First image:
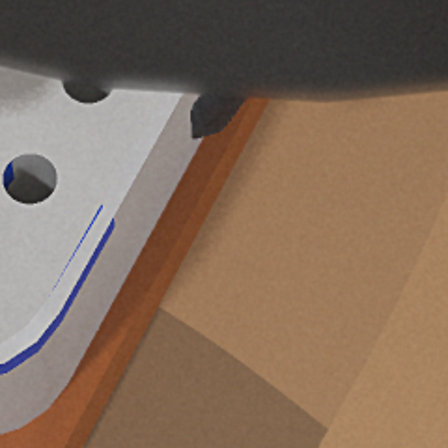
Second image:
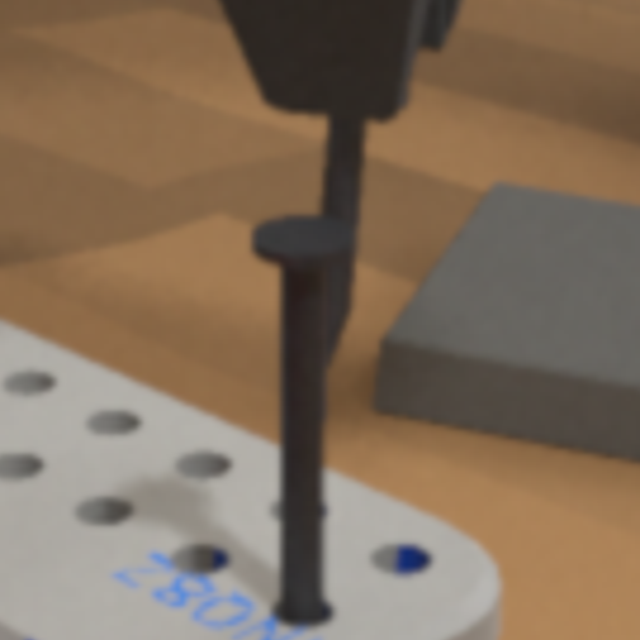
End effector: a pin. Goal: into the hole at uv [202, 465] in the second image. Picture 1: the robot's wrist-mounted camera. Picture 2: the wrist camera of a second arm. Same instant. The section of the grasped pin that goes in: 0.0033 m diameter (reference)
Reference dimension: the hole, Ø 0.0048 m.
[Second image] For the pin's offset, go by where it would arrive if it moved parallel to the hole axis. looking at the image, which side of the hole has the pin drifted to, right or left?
right
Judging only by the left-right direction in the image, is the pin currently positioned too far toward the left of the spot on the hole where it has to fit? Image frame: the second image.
No
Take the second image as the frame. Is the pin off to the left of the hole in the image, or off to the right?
It's off to the right.
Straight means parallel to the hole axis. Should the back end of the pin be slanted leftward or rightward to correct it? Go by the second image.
It should be slanted leftward.
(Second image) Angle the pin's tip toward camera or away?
away
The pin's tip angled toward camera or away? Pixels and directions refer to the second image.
toward
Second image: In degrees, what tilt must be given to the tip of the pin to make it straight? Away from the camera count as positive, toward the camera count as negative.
+12.0°
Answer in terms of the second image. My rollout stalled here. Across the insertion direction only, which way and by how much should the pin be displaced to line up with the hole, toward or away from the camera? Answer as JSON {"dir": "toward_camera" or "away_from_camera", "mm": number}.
{"dir": "toward_camera", "mm": 6.5}
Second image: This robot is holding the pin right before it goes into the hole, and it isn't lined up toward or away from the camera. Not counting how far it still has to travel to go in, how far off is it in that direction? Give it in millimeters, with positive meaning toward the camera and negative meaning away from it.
-6.5 mm
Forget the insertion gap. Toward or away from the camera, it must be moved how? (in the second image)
Toward the camera
